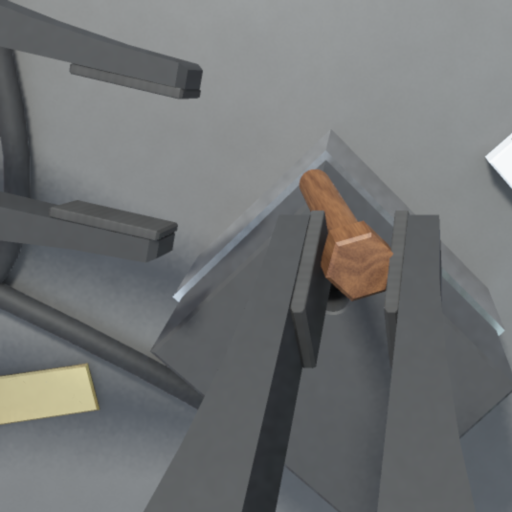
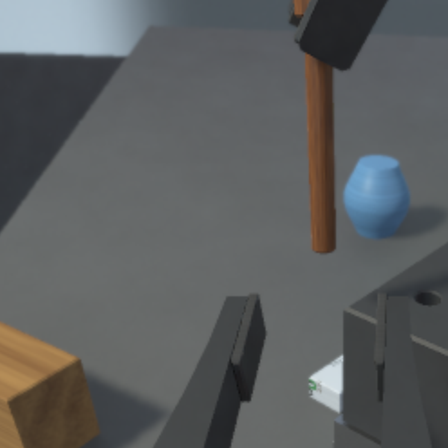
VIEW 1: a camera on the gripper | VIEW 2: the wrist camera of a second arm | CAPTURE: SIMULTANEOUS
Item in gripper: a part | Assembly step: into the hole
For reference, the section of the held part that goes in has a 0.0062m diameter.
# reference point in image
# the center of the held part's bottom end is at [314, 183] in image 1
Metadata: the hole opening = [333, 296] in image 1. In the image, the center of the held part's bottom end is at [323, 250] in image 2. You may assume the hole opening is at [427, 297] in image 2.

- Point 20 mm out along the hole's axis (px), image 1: [329, 327]
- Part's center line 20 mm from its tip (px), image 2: [321, 170]
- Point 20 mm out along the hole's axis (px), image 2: [434, 232]
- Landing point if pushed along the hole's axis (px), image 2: [324, 307]
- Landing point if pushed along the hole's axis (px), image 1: [318, 168]

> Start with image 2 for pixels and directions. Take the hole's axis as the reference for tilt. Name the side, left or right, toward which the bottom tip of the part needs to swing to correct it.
left

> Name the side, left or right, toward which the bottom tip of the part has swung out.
right

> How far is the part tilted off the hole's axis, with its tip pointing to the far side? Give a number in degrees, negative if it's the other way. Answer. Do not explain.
-8.8

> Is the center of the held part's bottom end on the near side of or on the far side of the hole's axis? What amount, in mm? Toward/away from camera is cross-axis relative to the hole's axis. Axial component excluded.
8 mm to the near side

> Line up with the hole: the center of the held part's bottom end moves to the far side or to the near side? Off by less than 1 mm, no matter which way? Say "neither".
Far side

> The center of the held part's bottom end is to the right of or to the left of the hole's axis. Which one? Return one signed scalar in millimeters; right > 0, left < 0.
-28

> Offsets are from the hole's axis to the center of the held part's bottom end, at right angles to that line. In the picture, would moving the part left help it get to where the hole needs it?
No
